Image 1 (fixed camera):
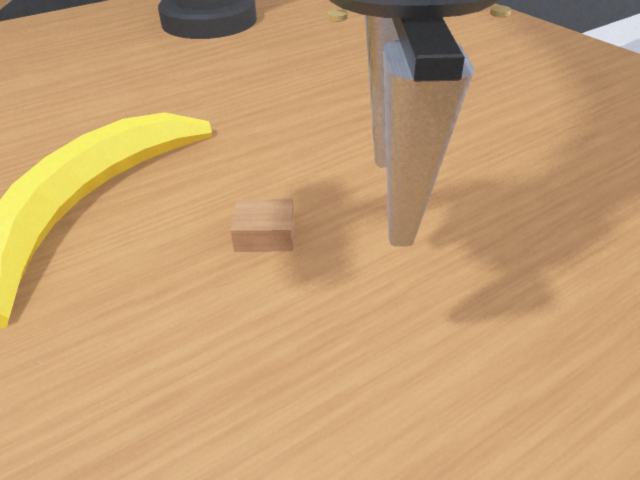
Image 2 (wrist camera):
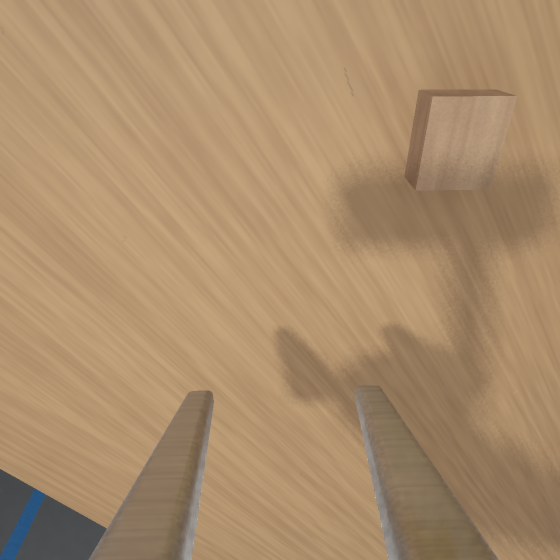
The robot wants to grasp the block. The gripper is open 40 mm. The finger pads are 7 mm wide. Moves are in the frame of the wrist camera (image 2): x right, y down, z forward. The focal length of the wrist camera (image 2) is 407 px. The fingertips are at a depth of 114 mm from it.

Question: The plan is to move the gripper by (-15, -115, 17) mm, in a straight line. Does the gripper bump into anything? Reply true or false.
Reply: true

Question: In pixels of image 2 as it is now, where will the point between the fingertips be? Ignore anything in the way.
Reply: (236, 25)
